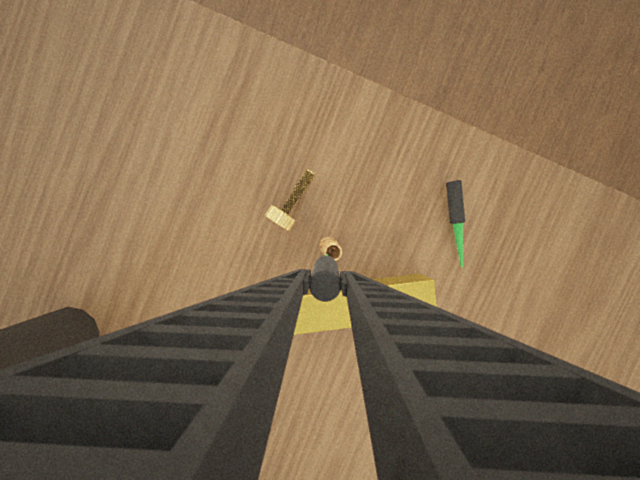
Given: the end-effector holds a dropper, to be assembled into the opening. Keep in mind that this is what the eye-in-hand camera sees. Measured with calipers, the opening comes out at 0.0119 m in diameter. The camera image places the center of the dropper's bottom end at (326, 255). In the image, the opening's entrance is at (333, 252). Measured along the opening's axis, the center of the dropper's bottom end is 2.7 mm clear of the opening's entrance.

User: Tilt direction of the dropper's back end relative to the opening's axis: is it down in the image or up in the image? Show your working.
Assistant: Tip at (326, 255)
50 mm back along its center line: (325, 268)
If it were straight, that would be at (330, 265)
The difference has a component of 3.0 px down in the image
At about 1.63 px/mm, that's 3.0 / 1.63 = 1.8 mm
Its back end leans asin(1.8 / 50) = 2° that way, so its tip points up in the image
Answer: down

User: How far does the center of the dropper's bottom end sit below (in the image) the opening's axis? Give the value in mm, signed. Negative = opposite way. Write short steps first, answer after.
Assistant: Tip at (326, 255), opening at (333, 252)
Gap along the axis ≈ 2.7 mm
Pushed straight in, it lands at (326, 254)
Its miss has a component of 2.6 px down in the image
Scale that way ≈ 1.23 px/mm
Offset = 2.6 / 1.23 = 2.1 mm
Answer: +2.1

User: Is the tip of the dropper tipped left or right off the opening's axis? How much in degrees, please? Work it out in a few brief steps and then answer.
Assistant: Tip at (326, 255)
50 mm back along its center line: (325, 268)
If it were straight, that would be at (330, 265)
The difference has a component of 4.8 px left
At about 1.64 px/mm, that's 4.8 / 1.64 = 2.9 mm
Its back end leans asin(2.9 / 50) = 3° that way, so its tip points right
Answer: 3° right

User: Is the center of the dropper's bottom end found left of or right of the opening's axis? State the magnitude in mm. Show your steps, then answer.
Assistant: Tip at (326, 255), opening at (333, 252)
Gap along the axis ≈ 2.7 mm
Pushed straight in, it lands at (326, 254)
Its miss has a component of 7.2 px left
Scale that way ≈ 1.23 px/mm
Offset = 7.2 / 1.23 = 5.9 mm
Answer: 5.9 mm left
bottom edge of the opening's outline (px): (333, 259)
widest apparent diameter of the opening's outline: 15 px
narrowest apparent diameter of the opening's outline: 14 px
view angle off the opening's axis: 8°
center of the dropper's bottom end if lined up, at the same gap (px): (333, 252)
